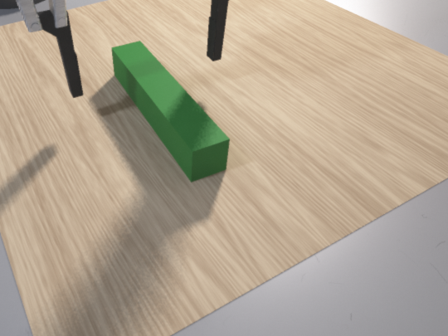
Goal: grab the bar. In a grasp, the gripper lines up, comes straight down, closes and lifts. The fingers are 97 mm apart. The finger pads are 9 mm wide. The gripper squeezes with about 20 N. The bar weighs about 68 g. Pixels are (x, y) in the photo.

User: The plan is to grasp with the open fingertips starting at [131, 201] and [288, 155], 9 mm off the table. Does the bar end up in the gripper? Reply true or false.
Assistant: false
